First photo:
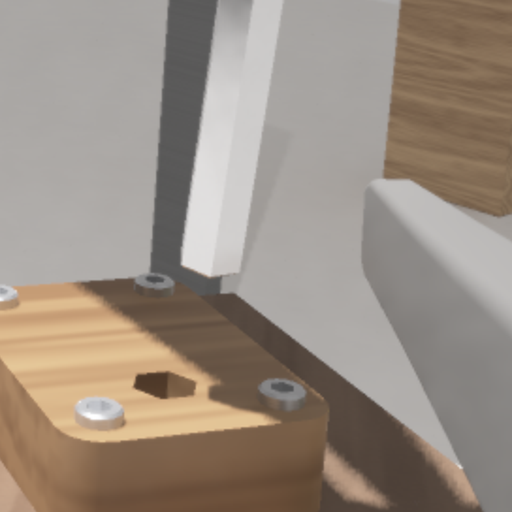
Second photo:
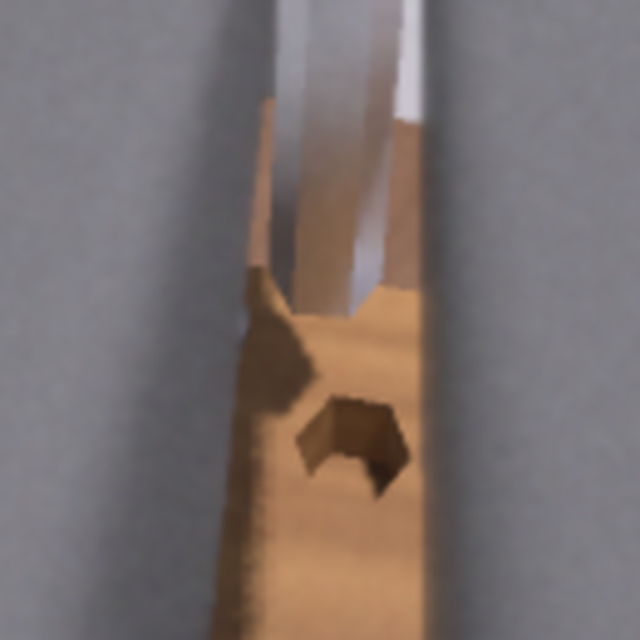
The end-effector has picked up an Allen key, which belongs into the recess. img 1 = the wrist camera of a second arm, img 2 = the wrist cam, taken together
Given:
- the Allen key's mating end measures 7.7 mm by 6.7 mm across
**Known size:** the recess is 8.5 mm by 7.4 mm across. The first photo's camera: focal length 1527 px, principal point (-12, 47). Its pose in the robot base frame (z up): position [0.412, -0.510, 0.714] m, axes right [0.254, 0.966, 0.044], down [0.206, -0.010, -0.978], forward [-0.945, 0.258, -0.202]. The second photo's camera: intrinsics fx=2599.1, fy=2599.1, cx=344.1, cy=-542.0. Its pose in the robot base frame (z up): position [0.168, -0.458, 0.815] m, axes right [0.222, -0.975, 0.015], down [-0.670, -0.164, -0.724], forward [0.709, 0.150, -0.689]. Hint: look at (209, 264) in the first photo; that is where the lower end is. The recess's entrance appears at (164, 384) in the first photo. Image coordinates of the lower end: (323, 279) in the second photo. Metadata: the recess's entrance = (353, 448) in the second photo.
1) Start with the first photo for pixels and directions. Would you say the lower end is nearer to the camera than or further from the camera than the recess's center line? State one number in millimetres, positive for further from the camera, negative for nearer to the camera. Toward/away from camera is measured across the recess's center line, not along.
-2

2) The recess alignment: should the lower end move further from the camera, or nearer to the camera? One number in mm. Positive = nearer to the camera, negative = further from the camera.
-2

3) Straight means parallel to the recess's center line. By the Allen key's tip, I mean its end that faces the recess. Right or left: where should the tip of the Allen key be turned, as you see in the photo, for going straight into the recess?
right

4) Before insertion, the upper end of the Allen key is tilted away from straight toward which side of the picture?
Right

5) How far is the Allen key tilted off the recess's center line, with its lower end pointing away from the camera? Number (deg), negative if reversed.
8

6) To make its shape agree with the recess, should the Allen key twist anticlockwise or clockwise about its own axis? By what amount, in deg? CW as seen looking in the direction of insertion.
Clockwise, 6 deg

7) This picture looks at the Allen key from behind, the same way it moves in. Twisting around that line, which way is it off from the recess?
Counterclockwise.
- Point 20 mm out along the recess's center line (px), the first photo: (176, 227)
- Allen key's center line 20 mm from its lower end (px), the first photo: (233, 107)
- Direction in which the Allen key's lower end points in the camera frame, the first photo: [-0.09, 0.94, 0.34]
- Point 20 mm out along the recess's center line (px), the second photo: (358, 307)
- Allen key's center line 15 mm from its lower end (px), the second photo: (333, 130)
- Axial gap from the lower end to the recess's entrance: 16 mm
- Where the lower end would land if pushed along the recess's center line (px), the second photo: (321, 394)
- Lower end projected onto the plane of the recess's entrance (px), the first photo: (199, 394)

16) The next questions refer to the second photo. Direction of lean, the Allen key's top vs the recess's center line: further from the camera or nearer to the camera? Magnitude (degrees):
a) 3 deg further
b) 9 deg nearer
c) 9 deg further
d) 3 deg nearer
c

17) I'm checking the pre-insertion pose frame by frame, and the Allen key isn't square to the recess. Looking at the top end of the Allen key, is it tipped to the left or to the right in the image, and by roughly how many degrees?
To the right, about 2°
